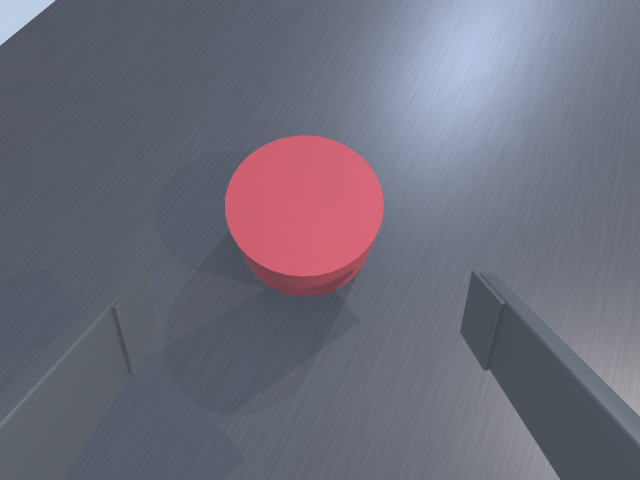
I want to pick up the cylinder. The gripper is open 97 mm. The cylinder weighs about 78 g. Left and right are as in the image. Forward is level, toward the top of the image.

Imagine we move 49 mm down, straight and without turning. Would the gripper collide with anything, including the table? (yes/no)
yes

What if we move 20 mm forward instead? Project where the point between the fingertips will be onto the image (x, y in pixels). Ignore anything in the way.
(311, 243)

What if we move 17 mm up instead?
(311, 290)

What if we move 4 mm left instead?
(298, 304)

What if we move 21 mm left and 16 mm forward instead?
(247, 253)
